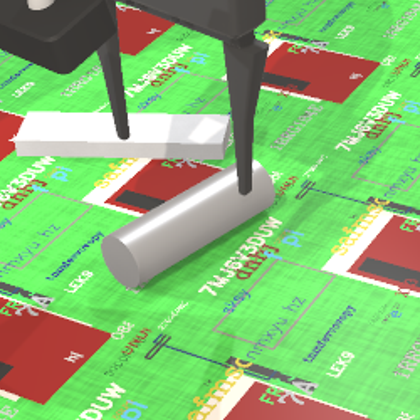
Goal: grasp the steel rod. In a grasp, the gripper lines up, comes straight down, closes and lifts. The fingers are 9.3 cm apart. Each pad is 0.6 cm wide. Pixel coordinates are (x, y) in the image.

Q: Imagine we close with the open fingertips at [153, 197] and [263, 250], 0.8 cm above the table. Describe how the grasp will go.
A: It's held firmly, and lifts cleanly.
